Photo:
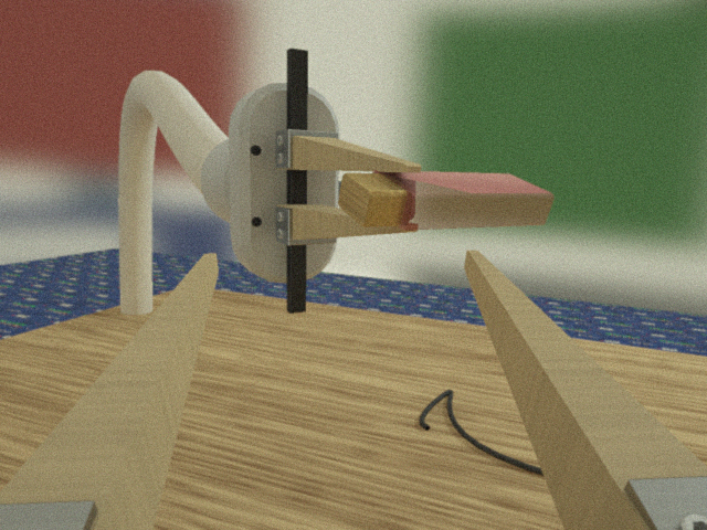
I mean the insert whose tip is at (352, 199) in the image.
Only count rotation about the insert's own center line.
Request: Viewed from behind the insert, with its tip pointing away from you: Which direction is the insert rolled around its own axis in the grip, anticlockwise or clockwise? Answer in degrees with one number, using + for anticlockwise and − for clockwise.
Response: 17
